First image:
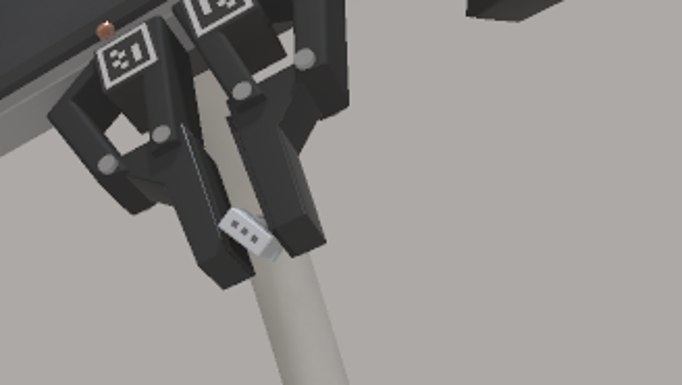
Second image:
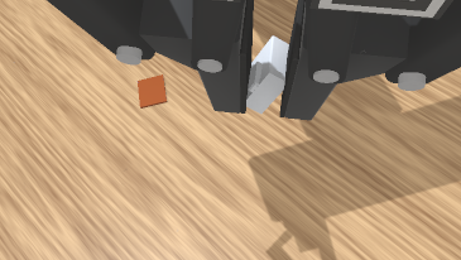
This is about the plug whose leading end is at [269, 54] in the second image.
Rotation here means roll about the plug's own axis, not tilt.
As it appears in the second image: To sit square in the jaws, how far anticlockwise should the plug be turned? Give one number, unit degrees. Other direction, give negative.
28
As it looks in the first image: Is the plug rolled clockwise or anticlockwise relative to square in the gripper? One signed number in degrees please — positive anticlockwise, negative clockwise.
28
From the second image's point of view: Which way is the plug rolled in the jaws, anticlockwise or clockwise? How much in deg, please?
28° clockwise
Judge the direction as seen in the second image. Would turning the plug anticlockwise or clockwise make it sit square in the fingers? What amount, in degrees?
28° anticlockwise
